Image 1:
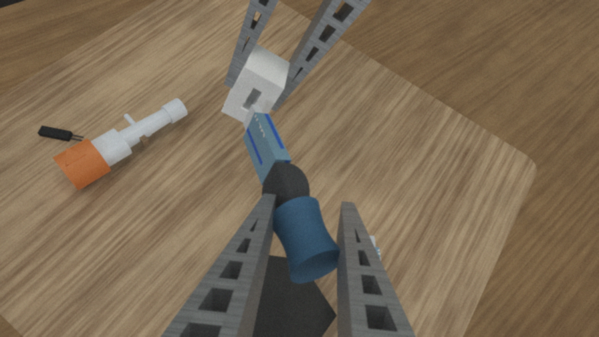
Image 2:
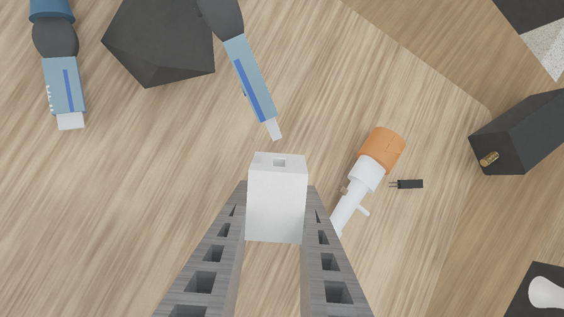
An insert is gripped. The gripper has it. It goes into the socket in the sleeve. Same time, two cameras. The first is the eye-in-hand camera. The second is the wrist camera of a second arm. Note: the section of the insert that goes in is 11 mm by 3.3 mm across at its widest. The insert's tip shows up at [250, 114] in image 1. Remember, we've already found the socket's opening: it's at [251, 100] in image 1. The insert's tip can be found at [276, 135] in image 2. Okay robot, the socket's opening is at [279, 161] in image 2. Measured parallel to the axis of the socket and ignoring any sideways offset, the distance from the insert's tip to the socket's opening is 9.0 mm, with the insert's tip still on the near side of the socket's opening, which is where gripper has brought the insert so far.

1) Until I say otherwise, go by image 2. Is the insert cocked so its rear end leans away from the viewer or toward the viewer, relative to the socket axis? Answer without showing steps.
Toward
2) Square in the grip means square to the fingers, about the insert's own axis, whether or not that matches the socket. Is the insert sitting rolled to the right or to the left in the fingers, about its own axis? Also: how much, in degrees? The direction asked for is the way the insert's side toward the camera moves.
25° left
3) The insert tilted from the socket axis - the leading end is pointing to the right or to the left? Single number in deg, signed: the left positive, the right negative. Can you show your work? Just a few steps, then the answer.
Leading end at [276, 135]
30 mm back along its center line: [240, 51]
If it were straight, that would be at [283, 44]
The difference has a component of 42.4 px to the left
At about 3.12 px/mm, that's 42.4 / 3.12 = 13.6 mm
Its rear end leans asin(13.6 / 30) = 27° that way, so its leading end points to the right
=> -27
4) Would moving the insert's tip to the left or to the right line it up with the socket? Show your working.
Leading end at [276, 135], socket at [279, 161]
Gap along the axis ≈ 9.0 mm
Pushed straight in, it lands at [274, 161]
Its miss has a component of 4.4 px to the left
Scale that way ≈ 2.87 px/mm
Offset = 4.4 / 2.87 = 1.5 mm
=> Right
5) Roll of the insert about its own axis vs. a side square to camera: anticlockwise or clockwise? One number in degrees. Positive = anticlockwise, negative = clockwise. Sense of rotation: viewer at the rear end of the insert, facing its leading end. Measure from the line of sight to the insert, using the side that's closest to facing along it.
-2
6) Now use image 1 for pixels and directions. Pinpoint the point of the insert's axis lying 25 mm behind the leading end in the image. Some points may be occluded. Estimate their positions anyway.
[268, 155]
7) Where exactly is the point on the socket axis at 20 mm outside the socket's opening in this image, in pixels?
[242, 127]
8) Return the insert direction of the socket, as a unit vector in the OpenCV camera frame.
[0.09, -0.67, 0.74]
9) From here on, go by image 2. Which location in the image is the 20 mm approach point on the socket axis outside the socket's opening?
[283, 103]
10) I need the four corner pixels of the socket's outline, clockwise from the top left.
[273, 157], [285, 158], [285, 166], [272, 165]
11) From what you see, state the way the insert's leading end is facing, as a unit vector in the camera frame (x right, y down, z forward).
[0.39, 0.87, 0.30]
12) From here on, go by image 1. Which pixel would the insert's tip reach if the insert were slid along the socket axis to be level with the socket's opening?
[254, 102]
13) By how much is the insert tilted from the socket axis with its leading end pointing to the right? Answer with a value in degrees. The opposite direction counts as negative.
-28
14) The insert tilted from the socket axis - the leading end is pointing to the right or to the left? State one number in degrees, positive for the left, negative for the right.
+28
